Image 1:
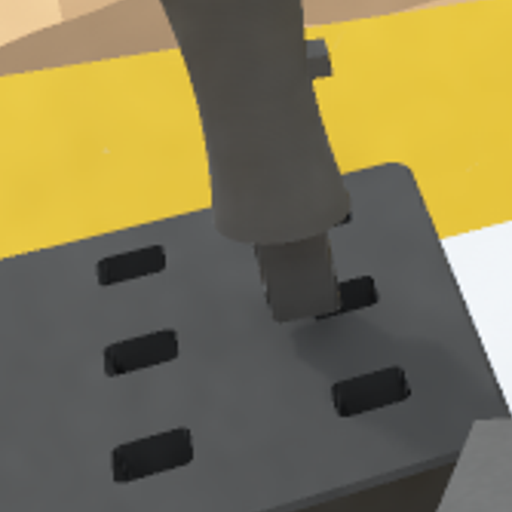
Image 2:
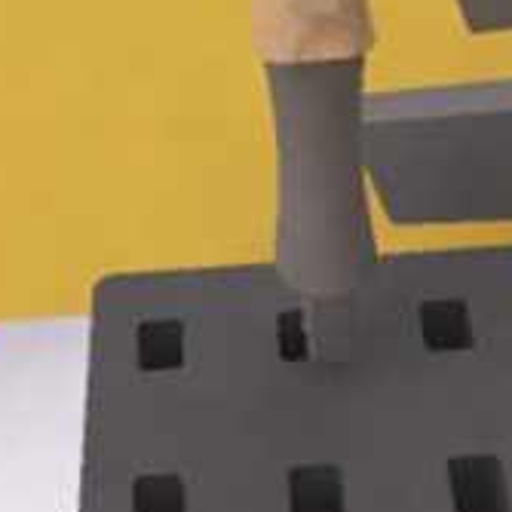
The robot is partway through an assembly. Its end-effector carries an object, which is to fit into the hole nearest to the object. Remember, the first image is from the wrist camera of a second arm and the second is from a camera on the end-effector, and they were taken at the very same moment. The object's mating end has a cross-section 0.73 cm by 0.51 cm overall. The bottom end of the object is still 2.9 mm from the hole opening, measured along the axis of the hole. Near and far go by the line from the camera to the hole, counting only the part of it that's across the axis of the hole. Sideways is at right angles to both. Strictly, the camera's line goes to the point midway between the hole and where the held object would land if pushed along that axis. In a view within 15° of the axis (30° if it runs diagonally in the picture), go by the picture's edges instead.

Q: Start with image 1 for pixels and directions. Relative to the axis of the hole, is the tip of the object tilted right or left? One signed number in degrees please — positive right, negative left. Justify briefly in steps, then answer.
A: Tip at (305,303)
30 mm back along its center line: (243,41)
If it were straight, that would be at (212,46)
The difference has a component of 30.9 px right
At about 11.77 px/mm, that's 30.9 / 11.77 = 2.6 mm
Its tail end leans asin(2.6 / 30) = 5° that way, so its tip points left
=> -5
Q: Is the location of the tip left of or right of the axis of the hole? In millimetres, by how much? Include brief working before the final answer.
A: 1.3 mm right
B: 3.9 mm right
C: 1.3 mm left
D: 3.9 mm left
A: Tip at (305,303), hole at (342,297)
Gap along the axis ≈ 2.9 mm
Pushed straight in, it lands at (312,323)
Its miss has a component of 36.8 px left
Scale that way ≈ 9.39 px/mm
Offset = 36.8 / 9.39 = 3.9 mm
=> D
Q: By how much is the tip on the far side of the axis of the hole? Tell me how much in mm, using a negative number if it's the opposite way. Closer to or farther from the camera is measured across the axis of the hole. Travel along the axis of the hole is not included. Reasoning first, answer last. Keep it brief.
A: Image 1: tip at (305,303), hole at (342,297)
Image 2: tip at (330,340), hole at (302,334)
Let g be the gap along the axis, d the offset away from image 1's camera, and s the offset to the right in image 1
s ≈ -3.9 mm
In image 1 it looks 0.5 mm out along the axis: 0.78 g + 0.62 d + 0.01 s = 0.5
In image 2 it looks 3.0 mm across the axis (right is positive): -1.0 d - 0.05 s = 3.0
Solving: g = 2.9 mm, d = -2.8 mm
=> -2.8
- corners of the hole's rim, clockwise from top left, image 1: (304,292), (371,273), (381,302), (312,321)
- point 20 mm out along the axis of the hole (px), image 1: (292,143)
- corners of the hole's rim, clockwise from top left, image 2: (276,311), (323,308), (329,358), (279,362)
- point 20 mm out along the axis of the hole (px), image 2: (292,200)
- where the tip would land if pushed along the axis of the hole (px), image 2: (331,358)
